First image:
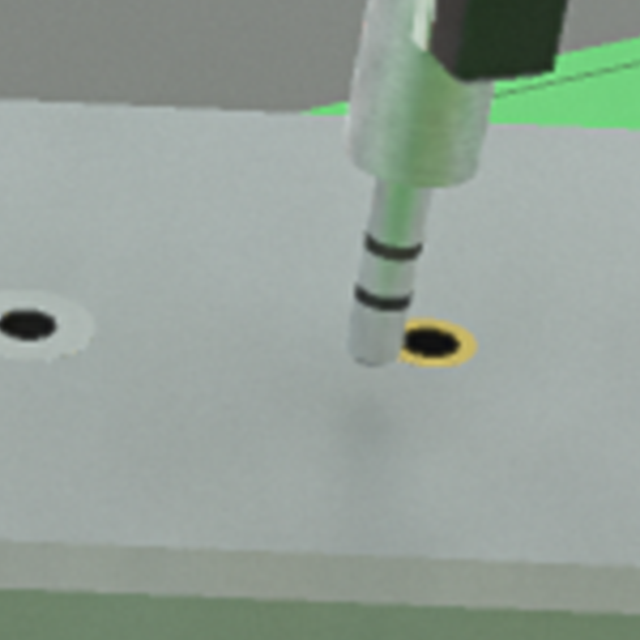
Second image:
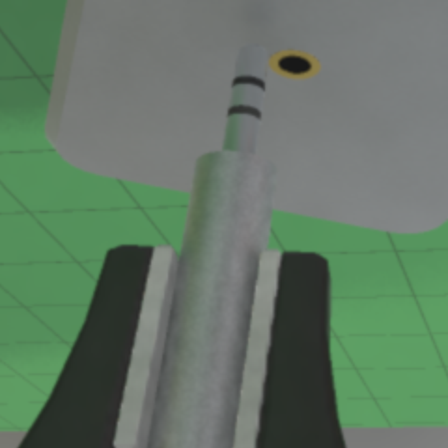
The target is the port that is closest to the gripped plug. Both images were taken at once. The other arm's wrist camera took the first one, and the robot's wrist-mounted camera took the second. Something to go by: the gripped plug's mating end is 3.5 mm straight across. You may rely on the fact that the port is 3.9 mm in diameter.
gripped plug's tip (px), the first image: (371, 357)
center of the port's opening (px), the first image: (429, 343)
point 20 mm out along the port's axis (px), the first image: (459, 60)
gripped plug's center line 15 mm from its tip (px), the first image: (412, 140)
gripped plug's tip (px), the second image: (254, 49)
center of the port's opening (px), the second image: (294, 64)
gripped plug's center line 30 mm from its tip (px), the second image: (213, 324)
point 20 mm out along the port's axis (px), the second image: (271, 224)
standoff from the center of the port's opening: 2.1 mm
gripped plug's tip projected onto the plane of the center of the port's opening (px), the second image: (256, 34)
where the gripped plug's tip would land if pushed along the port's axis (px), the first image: (368, 385)

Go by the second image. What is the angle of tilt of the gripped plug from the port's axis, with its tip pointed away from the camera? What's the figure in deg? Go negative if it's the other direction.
-5

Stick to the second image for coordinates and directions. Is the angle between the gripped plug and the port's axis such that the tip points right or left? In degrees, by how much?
left, 1°

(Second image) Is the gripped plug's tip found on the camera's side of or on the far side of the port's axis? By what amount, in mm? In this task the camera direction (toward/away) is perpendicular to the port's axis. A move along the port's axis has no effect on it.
camera's side, 5.0 mm

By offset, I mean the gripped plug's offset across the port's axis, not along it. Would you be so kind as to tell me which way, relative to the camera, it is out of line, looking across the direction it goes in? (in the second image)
Toward the camera

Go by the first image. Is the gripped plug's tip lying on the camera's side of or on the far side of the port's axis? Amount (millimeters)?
camera's side, 5.9 mm

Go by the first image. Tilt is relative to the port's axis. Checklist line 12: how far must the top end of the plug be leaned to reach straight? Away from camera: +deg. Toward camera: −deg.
-3°

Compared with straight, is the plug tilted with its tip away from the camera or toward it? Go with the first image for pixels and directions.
It's tilted with its tip toward the camera.
